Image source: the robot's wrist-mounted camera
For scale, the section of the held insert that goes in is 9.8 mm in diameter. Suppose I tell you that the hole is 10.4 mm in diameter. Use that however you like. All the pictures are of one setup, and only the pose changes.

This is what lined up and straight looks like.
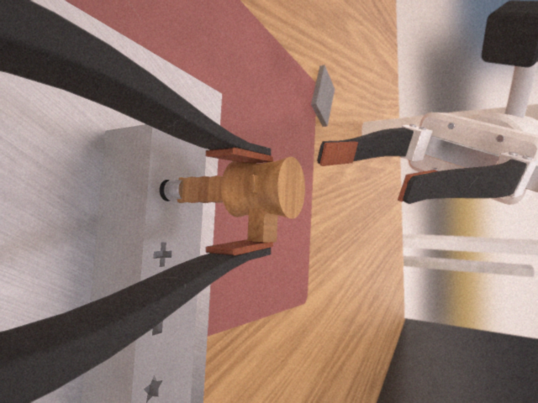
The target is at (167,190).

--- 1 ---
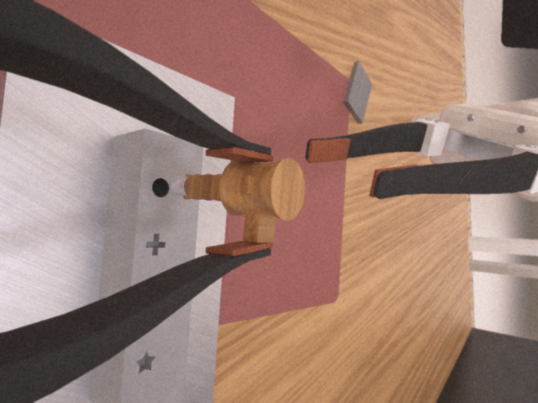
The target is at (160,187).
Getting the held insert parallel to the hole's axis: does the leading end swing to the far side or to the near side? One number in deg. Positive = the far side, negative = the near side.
+5
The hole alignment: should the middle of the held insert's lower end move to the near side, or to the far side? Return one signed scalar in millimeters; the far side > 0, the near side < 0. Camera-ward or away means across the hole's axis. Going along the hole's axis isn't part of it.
+3.8
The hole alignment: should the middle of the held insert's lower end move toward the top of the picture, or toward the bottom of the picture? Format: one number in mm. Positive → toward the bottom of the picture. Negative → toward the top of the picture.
+0.3
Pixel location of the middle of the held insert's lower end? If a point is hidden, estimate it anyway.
(179,186)
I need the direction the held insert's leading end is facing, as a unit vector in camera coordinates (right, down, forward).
[-0.81, -0.04, 0.59]

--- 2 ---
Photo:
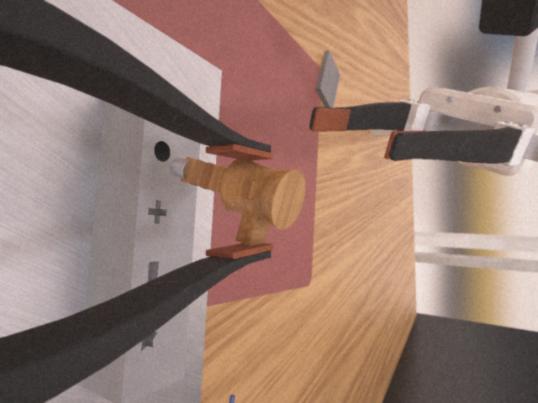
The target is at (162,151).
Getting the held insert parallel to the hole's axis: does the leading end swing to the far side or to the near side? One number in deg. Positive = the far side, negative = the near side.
-4
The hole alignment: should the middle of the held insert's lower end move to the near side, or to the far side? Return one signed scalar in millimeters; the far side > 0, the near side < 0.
+2.5
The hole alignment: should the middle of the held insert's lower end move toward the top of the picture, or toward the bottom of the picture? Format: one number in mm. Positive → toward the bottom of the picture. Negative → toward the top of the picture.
-8.2
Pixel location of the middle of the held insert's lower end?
(177,166)
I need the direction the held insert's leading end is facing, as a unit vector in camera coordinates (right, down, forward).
[-0.81, -0.25, 0.53]

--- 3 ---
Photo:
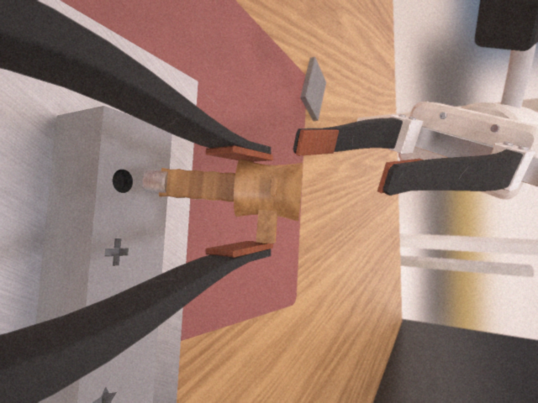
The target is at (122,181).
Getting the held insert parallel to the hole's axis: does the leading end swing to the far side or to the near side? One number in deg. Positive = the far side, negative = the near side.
+25
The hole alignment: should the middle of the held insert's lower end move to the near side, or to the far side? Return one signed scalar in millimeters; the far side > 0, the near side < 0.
-1.5
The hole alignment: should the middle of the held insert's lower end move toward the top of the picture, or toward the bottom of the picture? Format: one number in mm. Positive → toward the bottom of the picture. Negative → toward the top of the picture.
-0.6
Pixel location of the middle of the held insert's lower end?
(147,181)
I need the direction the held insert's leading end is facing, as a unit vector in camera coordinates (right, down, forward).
[-1.00, -0.07, 0.07]

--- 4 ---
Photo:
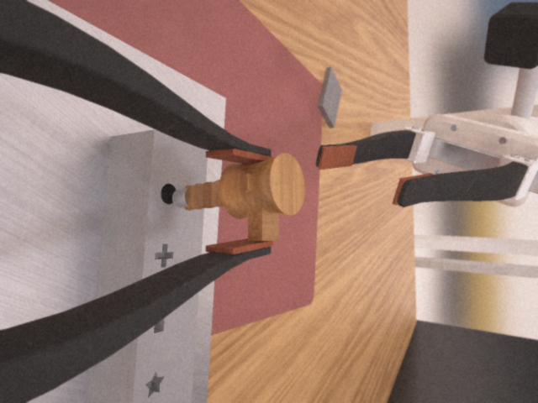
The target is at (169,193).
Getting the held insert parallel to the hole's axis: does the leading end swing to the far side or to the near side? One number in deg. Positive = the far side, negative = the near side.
-5
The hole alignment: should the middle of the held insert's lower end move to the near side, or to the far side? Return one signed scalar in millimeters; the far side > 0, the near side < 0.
-0.8
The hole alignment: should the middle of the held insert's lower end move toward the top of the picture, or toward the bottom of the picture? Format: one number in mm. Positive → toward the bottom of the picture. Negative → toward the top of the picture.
-2.6
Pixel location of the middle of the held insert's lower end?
(180,199)
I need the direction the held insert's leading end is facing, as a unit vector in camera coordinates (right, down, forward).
[-0.80, 0.09, 0.59]

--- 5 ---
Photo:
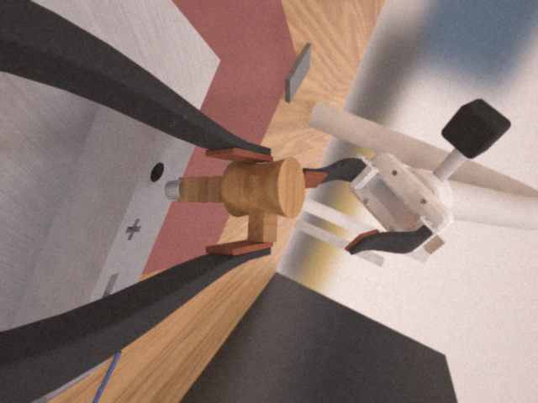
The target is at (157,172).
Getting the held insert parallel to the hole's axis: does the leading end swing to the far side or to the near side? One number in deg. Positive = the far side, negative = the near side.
-22
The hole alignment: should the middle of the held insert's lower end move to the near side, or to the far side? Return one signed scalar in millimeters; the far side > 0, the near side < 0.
+1.1
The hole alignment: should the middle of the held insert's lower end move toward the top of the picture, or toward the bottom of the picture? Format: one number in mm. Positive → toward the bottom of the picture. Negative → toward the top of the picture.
-5.0
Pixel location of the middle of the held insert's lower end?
(171,190)
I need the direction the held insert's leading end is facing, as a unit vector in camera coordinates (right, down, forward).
[-0.87, 0.00, 0.49]

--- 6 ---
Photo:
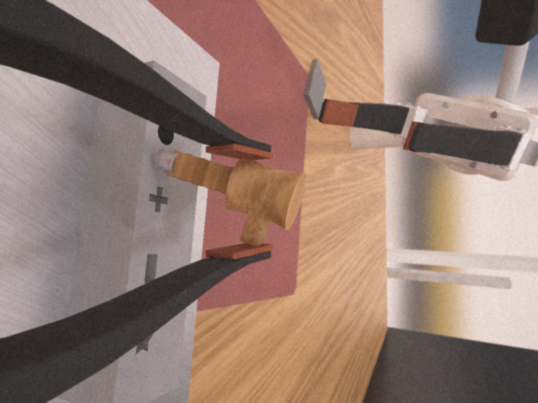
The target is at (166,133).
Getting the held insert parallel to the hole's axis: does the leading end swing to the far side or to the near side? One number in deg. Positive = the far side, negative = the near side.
+8
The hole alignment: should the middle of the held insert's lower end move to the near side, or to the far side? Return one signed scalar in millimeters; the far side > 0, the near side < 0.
+7.8
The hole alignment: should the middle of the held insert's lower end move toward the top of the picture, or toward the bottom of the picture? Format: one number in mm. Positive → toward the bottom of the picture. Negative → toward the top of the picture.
-11.1
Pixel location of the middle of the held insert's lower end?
(160,159)
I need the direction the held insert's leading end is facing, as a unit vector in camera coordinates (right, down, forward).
[-0.92, -0.30, 0.25]

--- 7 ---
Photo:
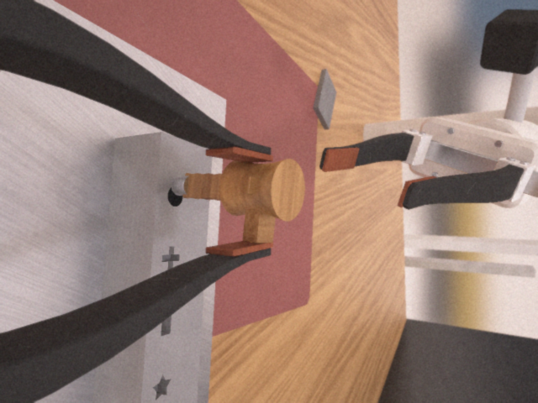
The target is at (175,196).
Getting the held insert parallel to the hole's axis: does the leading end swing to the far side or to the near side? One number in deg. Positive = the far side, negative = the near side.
-6
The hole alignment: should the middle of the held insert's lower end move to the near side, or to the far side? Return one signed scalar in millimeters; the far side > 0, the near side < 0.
+1.3
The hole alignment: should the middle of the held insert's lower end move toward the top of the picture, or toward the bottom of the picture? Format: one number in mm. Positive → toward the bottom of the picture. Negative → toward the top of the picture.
+5.3
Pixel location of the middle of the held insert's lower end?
(178,185)
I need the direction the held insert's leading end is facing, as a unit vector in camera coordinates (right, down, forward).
[-0.81, -0.06, 0.58]
